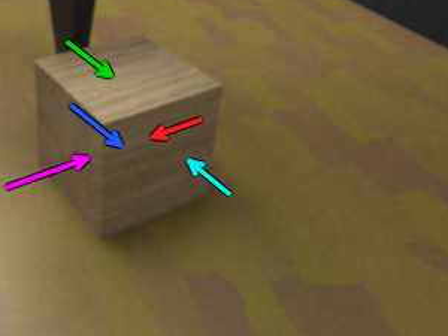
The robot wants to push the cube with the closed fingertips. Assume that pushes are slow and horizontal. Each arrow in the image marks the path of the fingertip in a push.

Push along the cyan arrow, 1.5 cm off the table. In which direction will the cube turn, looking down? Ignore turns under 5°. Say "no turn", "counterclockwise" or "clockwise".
counterclockwise
